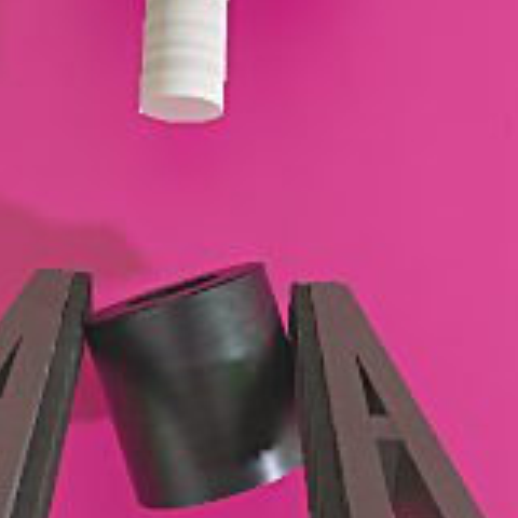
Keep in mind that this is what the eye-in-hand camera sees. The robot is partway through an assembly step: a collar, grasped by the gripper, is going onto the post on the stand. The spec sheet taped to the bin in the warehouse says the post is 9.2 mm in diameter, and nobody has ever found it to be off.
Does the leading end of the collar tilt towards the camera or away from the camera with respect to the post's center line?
Towards
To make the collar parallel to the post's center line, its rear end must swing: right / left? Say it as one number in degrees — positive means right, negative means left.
-21
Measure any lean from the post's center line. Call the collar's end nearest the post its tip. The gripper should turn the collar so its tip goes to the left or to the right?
So the tip goes to the right.
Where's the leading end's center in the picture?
[171, 290]
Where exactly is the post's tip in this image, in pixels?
[181, 109]
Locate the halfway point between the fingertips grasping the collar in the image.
[190, 297]
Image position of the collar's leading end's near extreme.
[179, 296]
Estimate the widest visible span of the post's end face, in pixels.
83 px
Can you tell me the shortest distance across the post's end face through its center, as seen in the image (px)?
27 px
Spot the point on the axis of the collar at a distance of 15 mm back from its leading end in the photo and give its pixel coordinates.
[215, 427]
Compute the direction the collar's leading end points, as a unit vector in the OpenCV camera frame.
[-0.30, -0.95, 0.02]
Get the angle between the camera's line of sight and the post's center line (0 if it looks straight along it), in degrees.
71 degrees
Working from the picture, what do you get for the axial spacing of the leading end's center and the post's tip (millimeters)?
20.2 mm
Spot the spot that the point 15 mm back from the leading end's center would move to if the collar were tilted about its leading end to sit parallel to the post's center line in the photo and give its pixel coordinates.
[164, 437]
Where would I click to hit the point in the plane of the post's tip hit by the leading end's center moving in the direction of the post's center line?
[181, 107]
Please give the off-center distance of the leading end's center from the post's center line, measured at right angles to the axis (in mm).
0.4 mm
